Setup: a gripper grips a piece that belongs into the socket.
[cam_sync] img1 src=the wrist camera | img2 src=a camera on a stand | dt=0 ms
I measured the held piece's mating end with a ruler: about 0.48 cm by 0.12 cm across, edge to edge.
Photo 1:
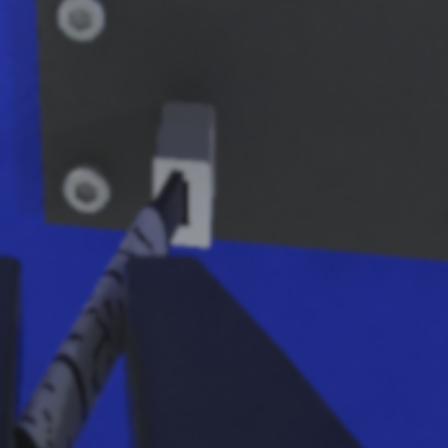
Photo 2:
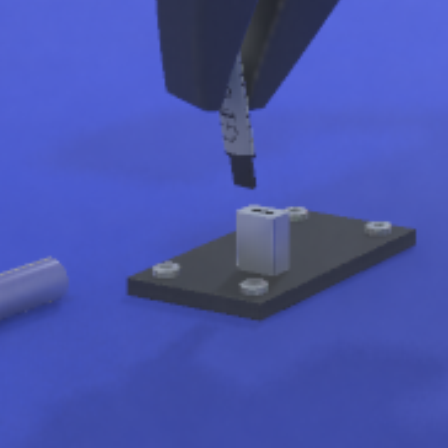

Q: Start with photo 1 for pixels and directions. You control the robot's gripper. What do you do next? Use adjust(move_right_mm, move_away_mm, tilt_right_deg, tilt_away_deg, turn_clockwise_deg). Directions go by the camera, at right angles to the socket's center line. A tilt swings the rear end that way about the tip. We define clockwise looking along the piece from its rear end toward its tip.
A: adjust(0.5, 4.0, 14, -4, -2)
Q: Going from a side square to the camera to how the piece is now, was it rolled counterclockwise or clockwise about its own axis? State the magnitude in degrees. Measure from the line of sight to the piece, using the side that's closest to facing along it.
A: Counterclockwise, 24 degrees
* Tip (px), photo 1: (178, 192)
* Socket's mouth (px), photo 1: (181, 202)
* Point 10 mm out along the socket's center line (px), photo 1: (174, 269)
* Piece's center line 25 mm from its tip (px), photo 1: (65, 398)
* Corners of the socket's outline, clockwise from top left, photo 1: (174, 178), (189, 179), (189, 227), (174, 225)
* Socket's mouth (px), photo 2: (262, 211)
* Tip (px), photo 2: (245, 186)
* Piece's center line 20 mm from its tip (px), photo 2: (231, 96)
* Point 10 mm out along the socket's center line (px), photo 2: (261, 162)
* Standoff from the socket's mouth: 4.6 mm
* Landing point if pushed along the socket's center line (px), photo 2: (245, 208)
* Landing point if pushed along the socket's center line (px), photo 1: (181, 165)
